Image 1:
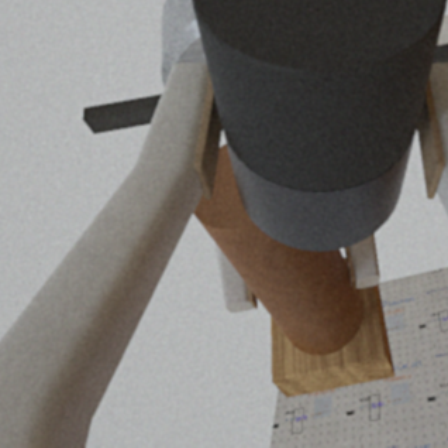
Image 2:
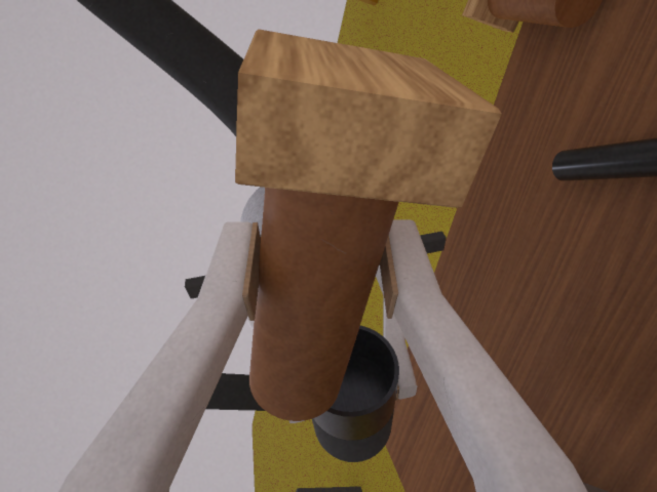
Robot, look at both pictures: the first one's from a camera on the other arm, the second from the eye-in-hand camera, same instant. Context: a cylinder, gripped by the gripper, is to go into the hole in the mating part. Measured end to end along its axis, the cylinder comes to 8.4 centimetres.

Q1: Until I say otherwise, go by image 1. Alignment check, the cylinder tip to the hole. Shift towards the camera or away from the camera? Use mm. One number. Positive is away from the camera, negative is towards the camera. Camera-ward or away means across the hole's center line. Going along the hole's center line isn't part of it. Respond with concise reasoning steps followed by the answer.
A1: Tip at (243, 178), hole at (319, 172)
Gap along the axis ≈ 12.9 mm
Pushed straight in, it lands at (235, 144)
Its miss has a component of 37.8 px away from the camera
Scale that way ≈ 4.26 px/mm
Offset = 37.8 / 4.26 = 8.9 mm
Final answer: -8.9
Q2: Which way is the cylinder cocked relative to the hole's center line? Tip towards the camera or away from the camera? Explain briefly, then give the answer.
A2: Tip at (243, 178)
50 mm back along its center line: (306, 284)
If it were straight, that would be at (262, 265)
The difference has a component of 27.4 px towards the camera
At about 3.37 px/mm, that's 27.4 / 3.37 = 8.1 mm
Its tail end leans asin(8.1 / 50) = 9° that way, so its tip points away from the camera
Final answer: Away
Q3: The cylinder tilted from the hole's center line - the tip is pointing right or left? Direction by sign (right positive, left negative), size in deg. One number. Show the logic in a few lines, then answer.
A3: Tip at (243, 178)
50 mm back along its center line: (306, 284)
If it were straight, that would be at (262, 265)
The difference has a component of 41.6 px right
At about 3.47 px/mm, that's 41.6 / 3.47 = 12.0 mm
Its tail end leans asin(12.0 / 50) = 14° that way, so its tip points left
Final answer: -14
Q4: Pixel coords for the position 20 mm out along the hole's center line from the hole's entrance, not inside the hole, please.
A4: (319, 219)
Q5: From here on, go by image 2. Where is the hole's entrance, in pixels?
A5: (349, 366)
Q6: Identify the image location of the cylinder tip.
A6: (295, 377)
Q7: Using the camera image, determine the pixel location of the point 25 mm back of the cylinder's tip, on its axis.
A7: (307, 316)
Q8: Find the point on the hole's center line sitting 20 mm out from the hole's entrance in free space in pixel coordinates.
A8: (347, 333)
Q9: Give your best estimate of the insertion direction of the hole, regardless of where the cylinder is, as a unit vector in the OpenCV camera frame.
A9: [0.07, 0.70, 0.71]
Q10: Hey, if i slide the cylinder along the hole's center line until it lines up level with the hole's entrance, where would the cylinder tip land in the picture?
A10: (300, 396)
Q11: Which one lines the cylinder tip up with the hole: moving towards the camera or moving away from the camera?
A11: Away
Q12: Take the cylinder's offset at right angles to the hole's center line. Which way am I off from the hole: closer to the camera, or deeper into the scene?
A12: Closer to the camera.
